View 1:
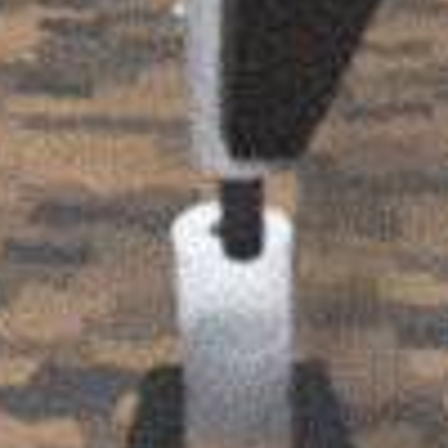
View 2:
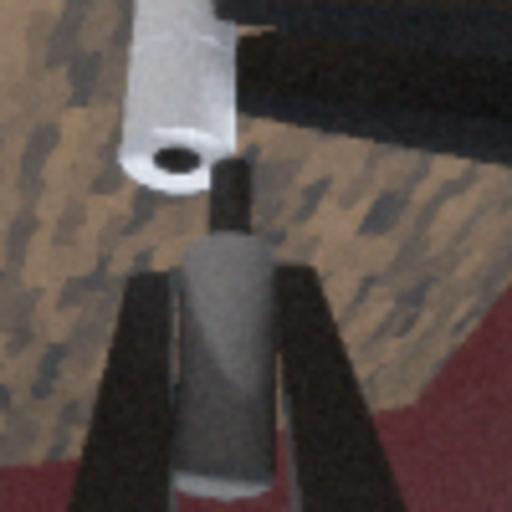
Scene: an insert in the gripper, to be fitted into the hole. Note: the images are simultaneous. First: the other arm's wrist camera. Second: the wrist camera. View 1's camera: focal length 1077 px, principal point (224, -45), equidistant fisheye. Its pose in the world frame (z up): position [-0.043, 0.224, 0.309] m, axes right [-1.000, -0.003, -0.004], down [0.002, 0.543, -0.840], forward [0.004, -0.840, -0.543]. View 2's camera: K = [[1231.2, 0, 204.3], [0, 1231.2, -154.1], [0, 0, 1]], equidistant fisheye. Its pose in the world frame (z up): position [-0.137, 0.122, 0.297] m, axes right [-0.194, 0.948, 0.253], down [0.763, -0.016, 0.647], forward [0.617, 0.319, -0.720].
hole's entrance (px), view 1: (231, 229)
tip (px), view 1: (242, 252)
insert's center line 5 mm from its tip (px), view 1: (241, 204)
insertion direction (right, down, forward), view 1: [0.03, 0.96, 0.28]
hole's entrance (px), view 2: (177, 160)
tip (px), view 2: (231, 167)
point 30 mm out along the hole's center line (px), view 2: (159, 453)
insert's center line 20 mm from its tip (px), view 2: (226, 355)
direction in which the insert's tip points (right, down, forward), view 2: [0.04, -0.64, 0.76]
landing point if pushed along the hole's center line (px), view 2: (231, 162)
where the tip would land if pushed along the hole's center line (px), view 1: (242, 258)
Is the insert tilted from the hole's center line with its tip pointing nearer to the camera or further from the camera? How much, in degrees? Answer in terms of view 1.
0°
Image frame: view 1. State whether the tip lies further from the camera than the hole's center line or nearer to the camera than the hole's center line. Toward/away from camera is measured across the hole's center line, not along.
nearer
